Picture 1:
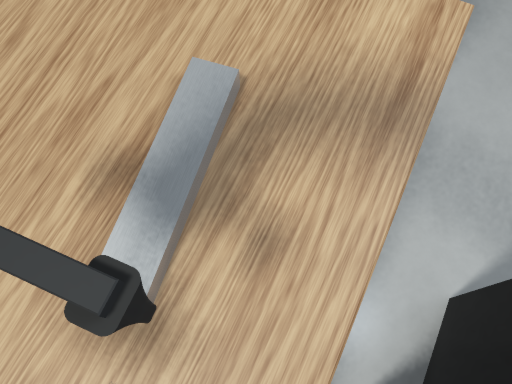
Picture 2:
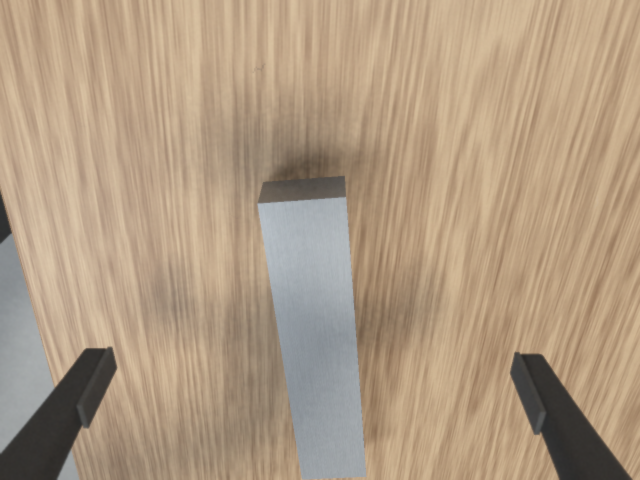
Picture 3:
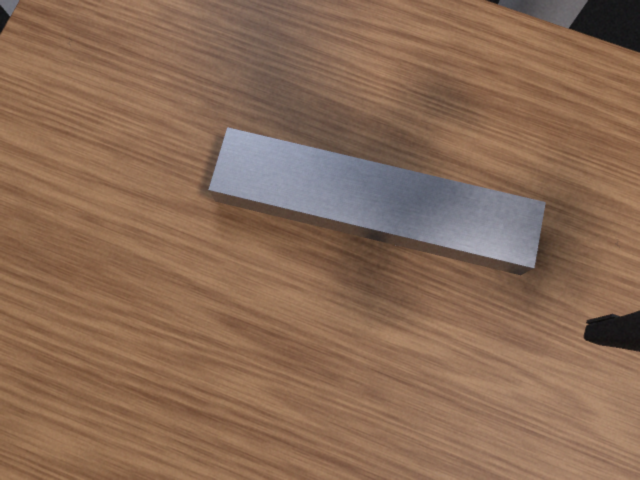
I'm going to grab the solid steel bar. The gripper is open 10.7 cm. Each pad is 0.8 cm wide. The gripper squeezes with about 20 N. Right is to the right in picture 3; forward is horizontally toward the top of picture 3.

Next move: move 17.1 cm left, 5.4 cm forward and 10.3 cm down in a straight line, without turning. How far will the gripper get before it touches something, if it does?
All the way
